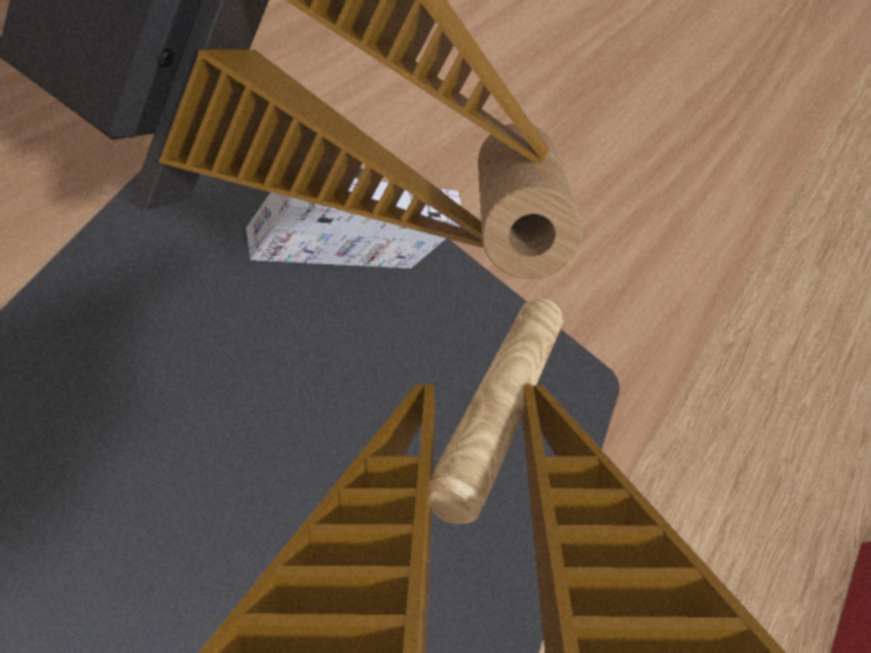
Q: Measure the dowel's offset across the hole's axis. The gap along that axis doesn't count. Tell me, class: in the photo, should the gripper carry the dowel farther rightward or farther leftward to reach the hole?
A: It should carry it farther rightward.
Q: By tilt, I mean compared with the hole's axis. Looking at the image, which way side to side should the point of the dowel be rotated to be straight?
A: Left
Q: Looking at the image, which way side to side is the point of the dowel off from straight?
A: Right
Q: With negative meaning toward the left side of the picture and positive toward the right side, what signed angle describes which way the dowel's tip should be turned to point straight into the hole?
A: -18°
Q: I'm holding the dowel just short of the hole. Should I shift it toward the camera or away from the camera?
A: I should shift it toward the camera.
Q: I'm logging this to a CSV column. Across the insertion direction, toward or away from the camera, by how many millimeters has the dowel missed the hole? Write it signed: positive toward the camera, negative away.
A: -4
